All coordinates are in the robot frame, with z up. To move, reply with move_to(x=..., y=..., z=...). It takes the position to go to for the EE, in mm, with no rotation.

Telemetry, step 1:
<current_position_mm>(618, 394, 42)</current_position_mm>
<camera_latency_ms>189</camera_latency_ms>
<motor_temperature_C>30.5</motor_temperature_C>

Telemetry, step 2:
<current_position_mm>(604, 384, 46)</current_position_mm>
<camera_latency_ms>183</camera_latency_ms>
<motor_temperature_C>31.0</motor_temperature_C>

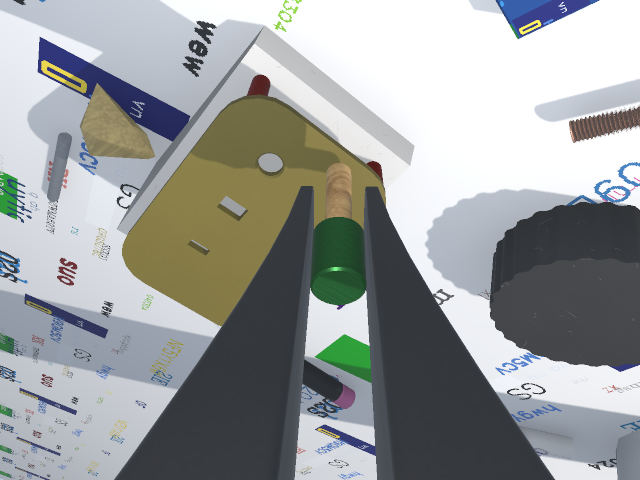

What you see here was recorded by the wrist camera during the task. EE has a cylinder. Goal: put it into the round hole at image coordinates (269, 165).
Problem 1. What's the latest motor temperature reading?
31.0 C
